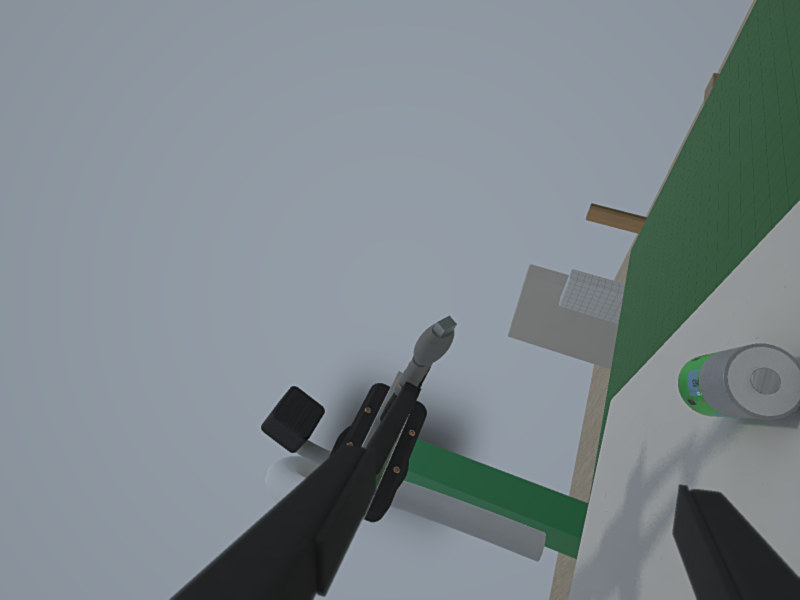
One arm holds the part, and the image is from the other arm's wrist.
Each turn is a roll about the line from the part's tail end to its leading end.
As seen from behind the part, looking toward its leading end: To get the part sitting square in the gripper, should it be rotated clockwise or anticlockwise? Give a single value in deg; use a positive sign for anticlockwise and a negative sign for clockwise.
-29
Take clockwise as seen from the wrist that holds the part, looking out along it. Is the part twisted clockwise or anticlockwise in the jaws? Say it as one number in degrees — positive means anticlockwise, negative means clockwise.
29
